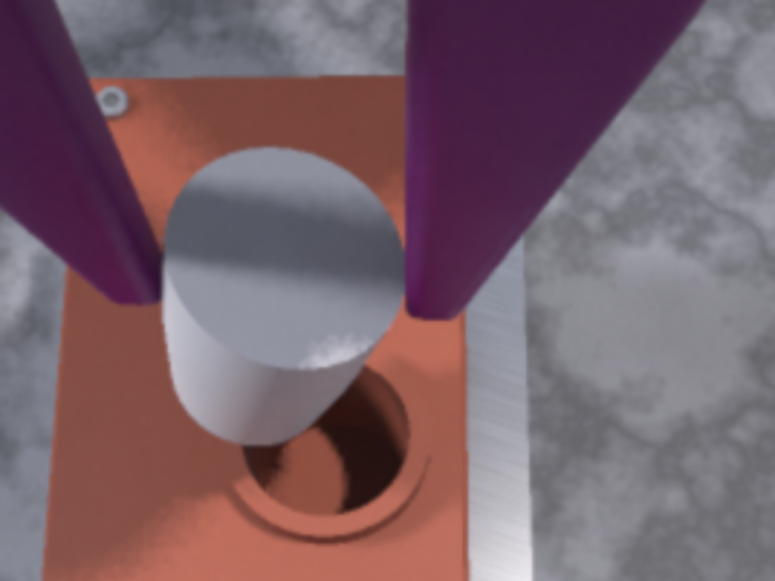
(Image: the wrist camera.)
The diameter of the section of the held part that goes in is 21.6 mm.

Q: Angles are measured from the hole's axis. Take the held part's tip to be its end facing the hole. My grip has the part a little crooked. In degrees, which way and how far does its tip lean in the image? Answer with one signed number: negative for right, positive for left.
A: 15.7°
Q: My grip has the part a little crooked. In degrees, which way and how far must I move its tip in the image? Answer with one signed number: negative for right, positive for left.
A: -15.7°
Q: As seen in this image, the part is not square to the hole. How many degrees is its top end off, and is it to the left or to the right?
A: 15.7 degrees, to the right
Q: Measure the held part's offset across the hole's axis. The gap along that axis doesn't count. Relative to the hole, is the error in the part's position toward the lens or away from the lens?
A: Away from the lens
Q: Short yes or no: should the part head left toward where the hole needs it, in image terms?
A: No
